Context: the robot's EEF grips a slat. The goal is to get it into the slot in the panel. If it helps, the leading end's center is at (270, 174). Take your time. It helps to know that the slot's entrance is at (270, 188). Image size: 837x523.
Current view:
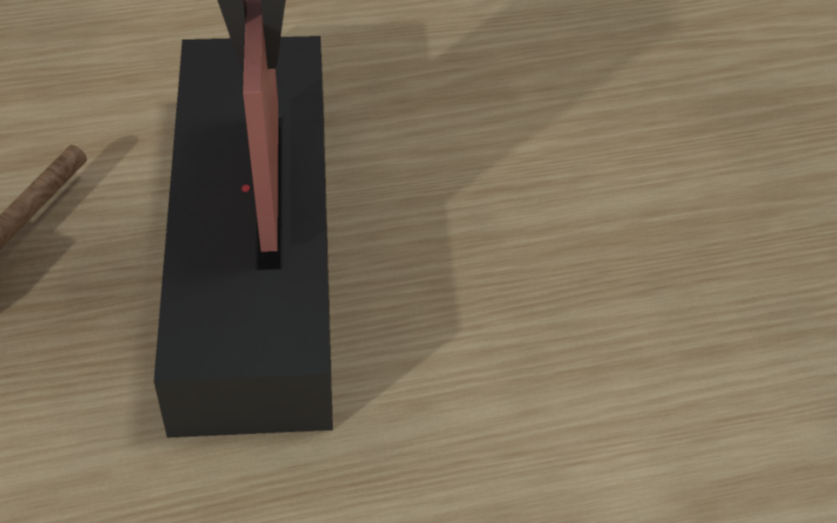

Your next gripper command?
It's lined up and straight, so push it straight in.
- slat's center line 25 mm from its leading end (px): (262, 99)
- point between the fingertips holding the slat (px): (259, 62)
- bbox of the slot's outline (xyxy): [257, 115, 281, 268]
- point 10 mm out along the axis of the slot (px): (267, 159)
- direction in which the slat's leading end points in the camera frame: [-0.02, 0.65, 0.76]
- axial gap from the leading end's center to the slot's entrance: 5 mm
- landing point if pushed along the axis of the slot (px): (271, 187)
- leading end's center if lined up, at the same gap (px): (268, 175)
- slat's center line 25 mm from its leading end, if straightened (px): (263, 99)
